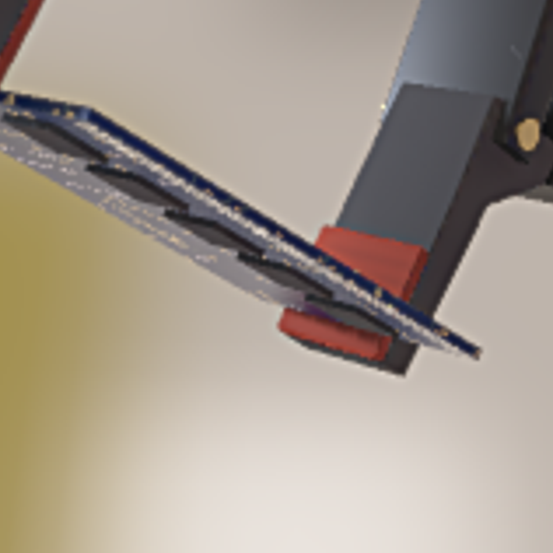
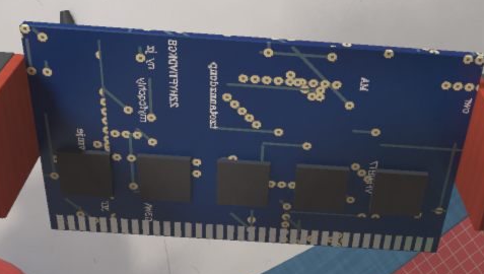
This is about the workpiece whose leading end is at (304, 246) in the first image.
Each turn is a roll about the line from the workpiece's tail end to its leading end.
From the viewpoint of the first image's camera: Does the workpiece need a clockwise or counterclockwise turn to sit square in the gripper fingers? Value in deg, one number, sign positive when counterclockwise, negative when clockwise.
-3
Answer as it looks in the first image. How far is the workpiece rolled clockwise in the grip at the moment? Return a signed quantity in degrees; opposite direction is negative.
-3
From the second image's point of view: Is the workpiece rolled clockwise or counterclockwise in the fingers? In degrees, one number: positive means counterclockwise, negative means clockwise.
-3
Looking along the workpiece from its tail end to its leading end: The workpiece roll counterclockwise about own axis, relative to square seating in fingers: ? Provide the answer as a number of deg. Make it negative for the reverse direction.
-3
